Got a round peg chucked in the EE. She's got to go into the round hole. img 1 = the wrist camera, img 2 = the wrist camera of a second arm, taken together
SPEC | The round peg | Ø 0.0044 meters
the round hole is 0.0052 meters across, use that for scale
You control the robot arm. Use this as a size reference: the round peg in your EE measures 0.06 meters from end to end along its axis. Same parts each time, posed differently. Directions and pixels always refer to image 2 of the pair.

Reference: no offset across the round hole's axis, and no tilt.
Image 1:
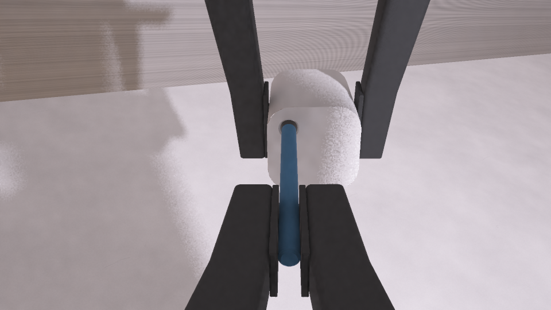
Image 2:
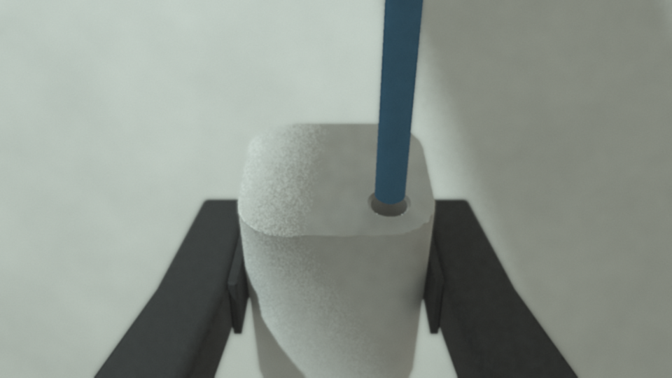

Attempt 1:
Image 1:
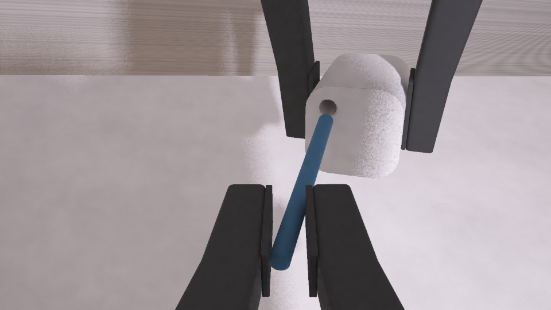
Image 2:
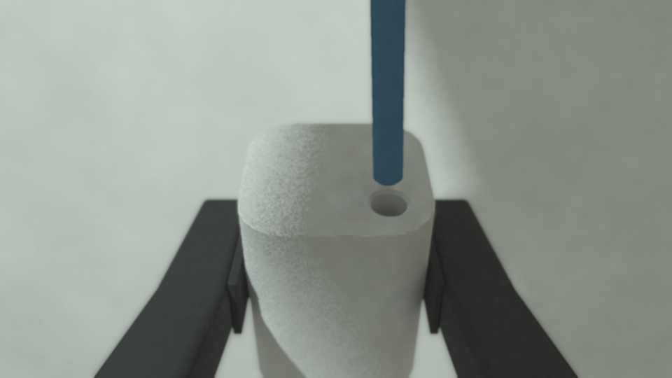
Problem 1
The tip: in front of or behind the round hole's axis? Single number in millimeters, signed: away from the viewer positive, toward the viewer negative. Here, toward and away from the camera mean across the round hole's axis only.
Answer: 2.8

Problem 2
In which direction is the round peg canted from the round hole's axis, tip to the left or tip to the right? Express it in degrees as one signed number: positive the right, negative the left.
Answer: 3

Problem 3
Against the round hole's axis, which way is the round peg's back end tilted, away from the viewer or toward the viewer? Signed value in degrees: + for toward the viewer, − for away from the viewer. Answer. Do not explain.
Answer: -5

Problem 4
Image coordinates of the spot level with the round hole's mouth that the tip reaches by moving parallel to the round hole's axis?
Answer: [387, 190]

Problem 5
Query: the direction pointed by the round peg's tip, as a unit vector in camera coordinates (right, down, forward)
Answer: [0.05, 0.84, 0.55]
